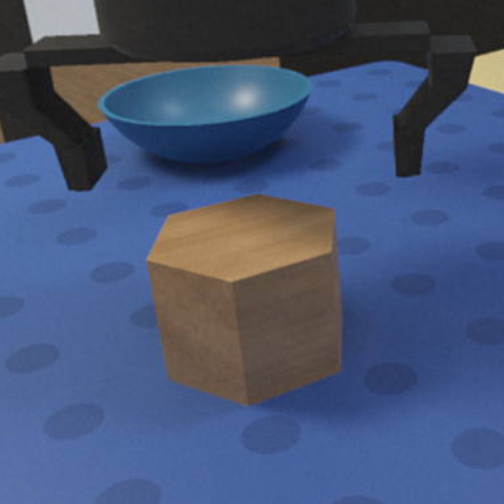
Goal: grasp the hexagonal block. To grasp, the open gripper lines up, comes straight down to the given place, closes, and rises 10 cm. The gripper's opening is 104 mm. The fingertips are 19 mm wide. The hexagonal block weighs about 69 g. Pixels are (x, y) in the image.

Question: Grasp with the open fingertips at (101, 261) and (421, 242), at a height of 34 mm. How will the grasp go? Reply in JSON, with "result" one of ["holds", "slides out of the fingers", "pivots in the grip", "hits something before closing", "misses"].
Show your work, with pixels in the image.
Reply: Way in: clear.
The fingers overlap it by 10 mm from their tips.
Width at the pads: 55 mm
Once gripped, the pads press on it head-on.
Weight: about 69 g
Center of mass: (253, 292), 5 mm horizontally from the middle of where it's gripped
The pads can hold that.
Answer: {"result": "holds"}
